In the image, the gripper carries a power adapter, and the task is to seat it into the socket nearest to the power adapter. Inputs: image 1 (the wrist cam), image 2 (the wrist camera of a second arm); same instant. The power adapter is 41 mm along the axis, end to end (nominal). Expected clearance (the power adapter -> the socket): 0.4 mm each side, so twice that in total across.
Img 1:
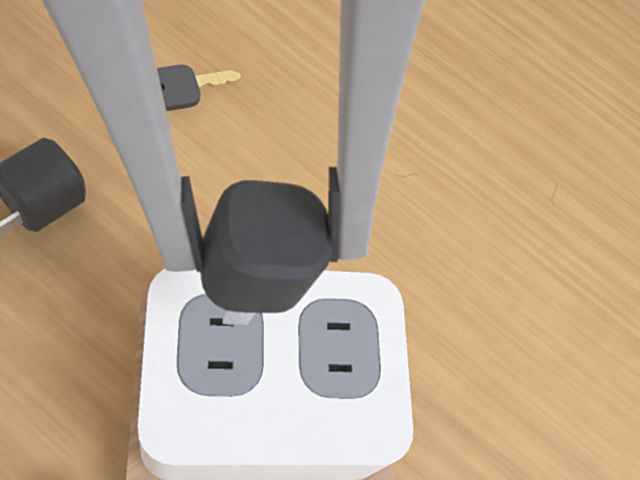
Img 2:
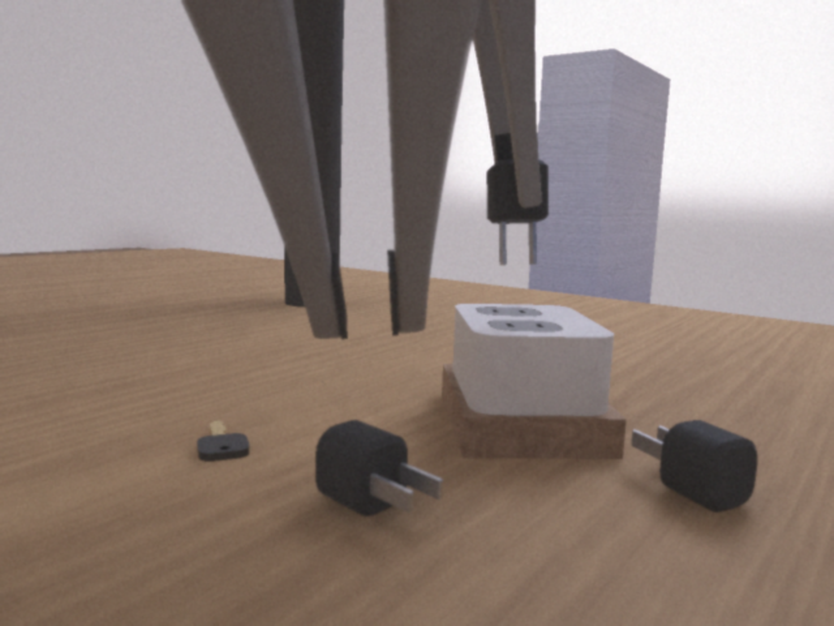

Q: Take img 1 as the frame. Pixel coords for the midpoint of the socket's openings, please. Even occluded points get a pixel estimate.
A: (221, 343)
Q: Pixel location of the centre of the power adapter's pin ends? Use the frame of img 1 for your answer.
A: (233, 298)
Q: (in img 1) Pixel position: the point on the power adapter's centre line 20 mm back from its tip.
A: (253, 266)
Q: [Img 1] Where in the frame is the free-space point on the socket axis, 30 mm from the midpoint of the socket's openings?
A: (230, 307)
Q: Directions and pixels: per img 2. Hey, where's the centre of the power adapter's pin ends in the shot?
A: (518, 265)
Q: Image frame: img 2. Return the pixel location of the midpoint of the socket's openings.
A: (524, 325)
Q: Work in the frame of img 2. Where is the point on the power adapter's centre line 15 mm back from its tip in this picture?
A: (517, 228)
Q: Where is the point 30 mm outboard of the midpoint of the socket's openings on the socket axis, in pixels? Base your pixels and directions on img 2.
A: (529, 254)
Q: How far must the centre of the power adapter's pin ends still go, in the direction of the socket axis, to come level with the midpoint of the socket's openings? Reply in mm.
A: 25.3 mm
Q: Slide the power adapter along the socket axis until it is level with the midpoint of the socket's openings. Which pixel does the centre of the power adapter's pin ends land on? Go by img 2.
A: (514, 324)
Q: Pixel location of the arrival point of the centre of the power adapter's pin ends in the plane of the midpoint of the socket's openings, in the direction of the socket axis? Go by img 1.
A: (225, 329)
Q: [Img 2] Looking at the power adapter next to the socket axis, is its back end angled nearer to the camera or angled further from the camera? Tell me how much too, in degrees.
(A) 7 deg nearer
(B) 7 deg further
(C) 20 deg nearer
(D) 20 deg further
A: B
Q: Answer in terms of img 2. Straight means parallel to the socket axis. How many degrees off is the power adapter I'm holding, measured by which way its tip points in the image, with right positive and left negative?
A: 4°
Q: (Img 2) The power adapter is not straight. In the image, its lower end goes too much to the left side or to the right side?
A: right
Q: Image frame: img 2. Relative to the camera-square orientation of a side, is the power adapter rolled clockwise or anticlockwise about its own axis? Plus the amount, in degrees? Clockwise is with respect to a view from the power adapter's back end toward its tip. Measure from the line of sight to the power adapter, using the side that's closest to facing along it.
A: 16 deg anticlockwise
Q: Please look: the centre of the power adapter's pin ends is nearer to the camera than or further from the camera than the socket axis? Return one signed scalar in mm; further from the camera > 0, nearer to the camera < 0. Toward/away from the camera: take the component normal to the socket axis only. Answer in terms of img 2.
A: 0.2
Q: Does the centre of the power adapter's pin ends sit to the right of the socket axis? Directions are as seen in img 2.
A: no
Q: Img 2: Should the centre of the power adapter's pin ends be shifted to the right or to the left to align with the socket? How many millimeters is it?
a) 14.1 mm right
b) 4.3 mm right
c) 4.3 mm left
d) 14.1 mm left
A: b
